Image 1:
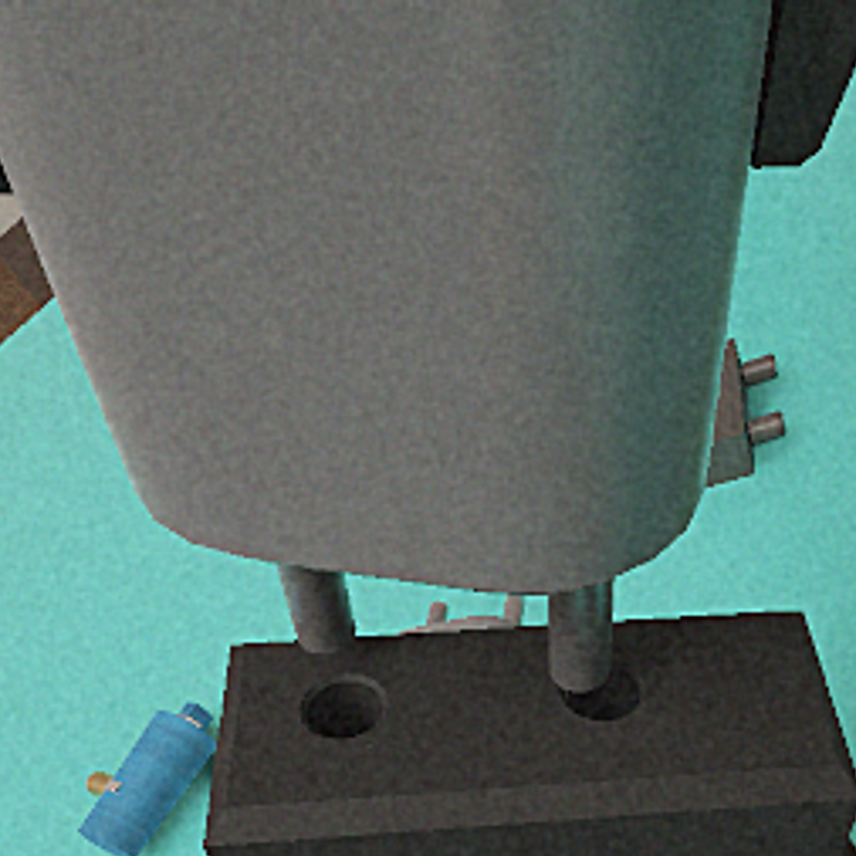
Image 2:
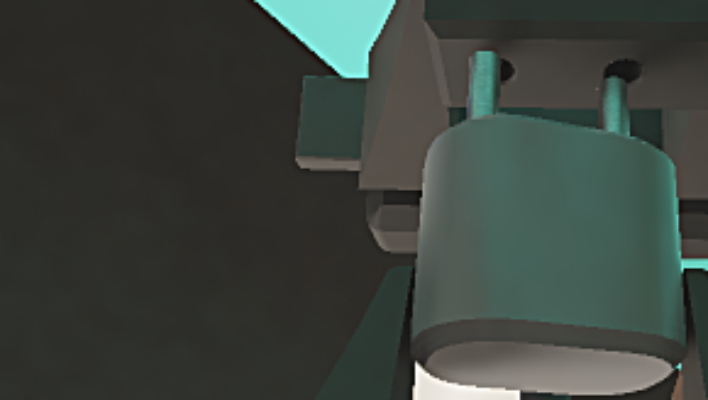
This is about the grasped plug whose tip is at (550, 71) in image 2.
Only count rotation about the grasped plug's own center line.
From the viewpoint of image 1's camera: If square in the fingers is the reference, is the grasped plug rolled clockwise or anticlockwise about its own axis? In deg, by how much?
Clockwise, 16 deg
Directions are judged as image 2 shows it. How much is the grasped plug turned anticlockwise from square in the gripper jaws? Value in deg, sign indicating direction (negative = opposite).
-16
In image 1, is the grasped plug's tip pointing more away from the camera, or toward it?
Away
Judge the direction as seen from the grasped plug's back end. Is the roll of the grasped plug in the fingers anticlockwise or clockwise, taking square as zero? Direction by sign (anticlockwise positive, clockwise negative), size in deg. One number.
-16
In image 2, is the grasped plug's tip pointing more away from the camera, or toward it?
Away
